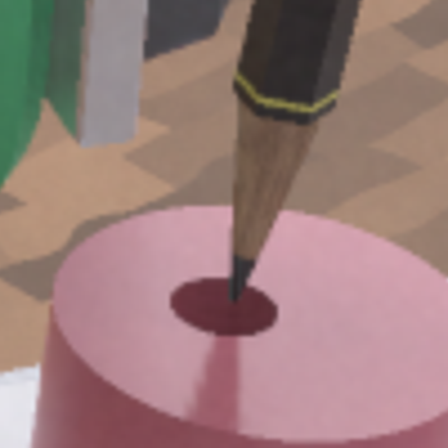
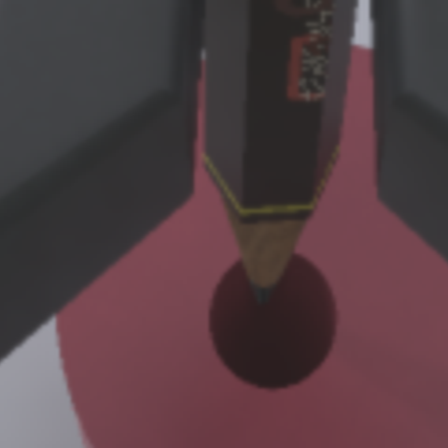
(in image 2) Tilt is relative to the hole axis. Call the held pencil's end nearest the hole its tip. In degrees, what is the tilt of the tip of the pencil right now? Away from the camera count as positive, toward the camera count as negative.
-3.4°
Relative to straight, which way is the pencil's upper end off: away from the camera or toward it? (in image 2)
Its upper end is off away from the camera.
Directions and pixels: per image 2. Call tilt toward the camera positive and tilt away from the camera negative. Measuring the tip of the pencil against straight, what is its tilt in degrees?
+3.4°
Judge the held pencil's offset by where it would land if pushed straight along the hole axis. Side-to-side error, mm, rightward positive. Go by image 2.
-1 mm
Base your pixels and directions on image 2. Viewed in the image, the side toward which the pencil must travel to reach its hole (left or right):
Right
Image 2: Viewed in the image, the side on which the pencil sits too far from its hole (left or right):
Left
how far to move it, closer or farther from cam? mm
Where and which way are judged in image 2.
closer, 1 mm
